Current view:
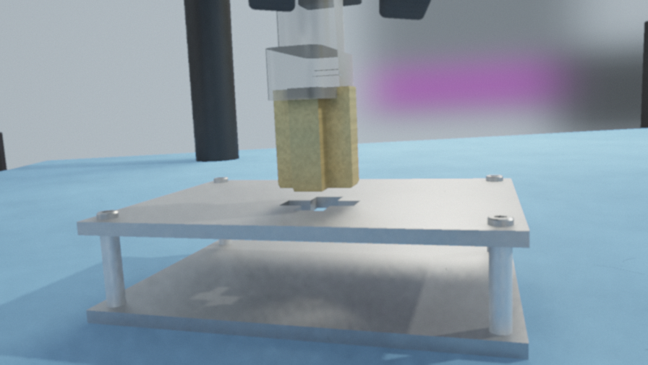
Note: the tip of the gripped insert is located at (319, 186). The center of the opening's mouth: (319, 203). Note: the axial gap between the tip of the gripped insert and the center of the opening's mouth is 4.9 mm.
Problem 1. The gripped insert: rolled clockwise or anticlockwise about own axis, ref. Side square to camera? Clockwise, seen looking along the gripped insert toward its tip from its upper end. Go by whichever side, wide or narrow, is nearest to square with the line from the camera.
Clockwise

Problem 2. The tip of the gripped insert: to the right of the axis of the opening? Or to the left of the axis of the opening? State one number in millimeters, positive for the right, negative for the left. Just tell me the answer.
0.0

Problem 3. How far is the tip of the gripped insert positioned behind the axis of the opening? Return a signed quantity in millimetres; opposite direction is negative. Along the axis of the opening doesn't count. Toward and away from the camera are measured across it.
0.0

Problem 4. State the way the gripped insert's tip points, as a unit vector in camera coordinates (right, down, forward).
[0.05, 0.99, 0.14]

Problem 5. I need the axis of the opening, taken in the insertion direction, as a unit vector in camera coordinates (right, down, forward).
[0.04, 0.99, 0.14]

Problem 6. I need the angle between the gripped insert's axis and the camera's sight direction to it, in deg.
82

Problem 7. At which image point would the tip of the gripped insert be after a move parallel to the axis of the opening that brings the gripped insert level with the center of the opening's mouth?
(319, 203)

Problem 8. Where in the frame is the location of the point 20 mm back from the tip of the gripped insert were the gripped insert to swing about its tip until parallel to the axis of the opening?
(315, 114)

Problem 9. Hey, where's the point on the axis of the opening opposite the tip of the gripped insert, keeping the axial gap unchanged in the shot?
(319, 186)

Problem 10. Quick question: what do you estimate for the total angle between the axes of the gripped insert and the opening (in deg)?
0
